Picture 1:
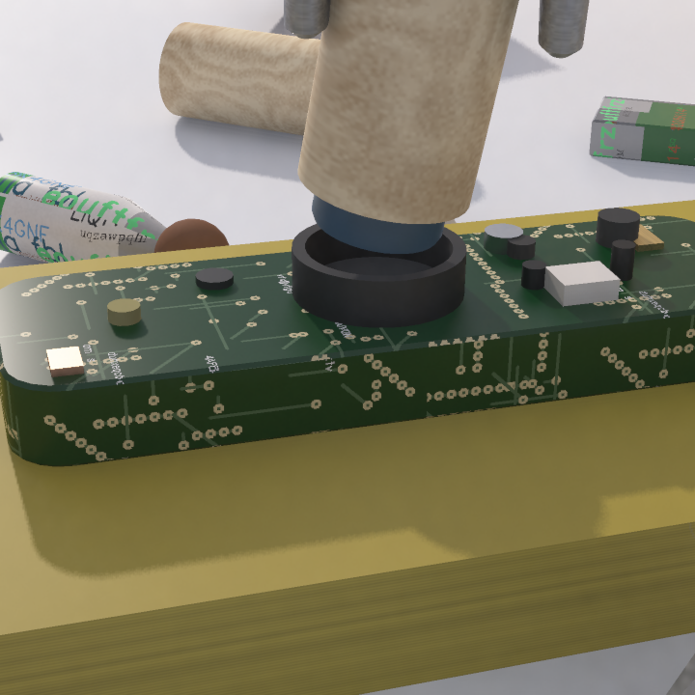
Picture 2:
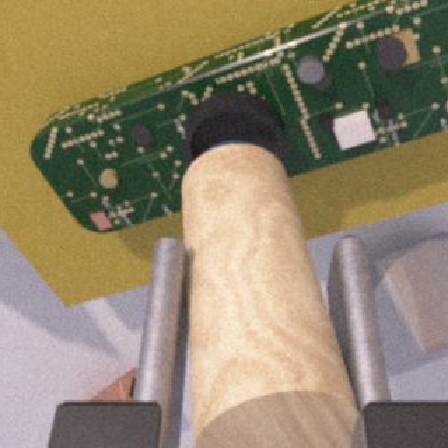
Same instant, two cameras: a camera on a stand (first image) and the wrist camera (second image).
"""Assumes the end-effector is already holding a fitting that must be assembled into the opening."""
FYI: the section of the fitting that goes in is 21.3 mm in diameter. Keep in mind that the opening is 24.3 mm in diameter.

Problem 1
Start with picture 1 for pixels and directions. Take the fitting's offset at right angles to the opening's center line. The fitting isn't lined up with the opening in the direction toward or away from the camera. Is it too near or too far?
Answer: Too near

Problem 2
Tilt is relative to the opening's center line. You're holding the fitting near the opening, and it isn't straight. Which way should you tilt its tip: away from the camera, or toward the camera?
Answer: toward

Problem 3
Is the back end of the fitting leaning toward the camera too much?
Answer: Yes

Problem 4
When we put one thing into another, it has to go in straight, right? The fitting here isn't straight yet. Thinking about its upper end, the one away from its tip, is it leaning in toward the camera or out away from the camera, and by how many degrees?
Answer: In toward the camera, 3 degrees.

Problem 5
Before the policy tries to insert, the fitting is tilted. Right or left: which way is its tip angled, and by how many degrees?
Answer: Left, 10 degrees
